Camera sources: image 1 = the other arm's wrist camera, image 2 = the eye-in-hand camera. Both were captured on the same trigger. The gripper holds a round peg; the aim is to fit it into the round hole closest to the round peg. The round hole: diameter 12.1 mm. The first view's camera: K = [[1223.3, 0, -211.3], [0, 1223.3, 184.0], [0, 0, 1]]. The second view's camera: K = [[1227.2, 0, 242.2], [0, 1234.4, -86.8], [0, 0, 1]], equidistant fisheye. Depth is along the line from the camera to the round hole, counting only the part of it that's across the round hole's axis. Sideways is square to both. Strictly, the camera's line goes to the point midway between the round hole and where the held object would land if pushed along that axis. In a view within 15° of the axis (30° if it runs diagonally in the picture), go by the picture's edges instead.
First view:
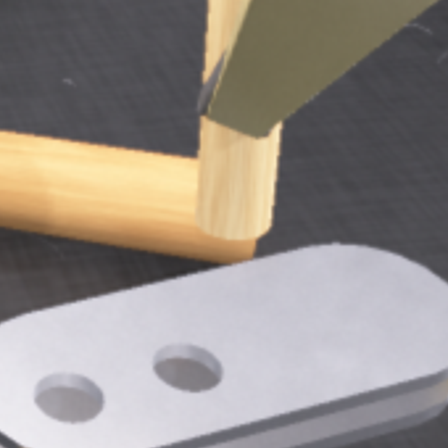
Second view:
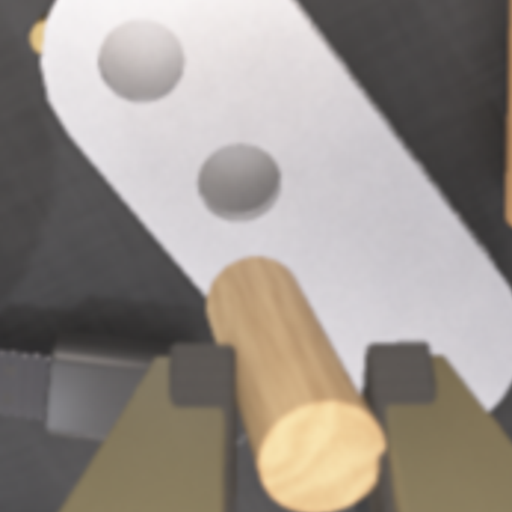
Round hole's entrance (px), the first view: (187, 367)
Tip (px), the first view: (232, 220)
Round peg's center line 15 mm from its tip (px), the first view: (239, 137)
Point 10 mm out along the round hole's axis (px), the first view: (195, 325)
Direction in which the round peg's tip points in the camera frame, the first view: [0.11, 0.86, 0.49]
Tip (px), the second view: (254, 301)
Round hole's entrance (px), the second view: (239, 183)
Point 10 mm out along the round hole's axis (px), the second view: (243, 209)
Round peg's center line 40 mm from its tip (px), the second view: (322, 458)
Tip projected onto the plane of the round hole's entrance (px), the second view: (239, 198)
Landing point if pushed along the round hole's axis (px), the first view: (200, 370)
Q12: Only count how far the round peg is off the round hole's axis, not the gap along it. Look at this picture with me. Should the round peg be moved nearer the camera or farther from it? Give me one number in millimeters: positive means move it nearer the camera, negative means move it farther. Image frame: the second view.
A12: +2 mm
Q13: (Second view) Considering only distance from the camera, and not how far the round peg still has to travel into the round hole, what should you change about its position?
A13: Move it closer to the camera
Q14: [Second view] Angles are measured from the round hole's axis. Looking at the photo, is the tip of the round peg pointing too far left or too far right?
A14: It's pointing too far left.
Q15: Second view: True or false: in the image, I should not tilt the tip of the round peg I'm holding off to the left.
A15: True
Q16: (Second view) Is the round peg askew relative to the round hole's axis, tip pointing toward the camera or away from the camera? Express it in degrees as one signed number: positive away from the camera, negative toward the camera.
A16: 5
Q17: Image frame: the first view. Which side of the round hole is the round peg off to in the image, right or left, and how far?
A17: Right, 2 mm
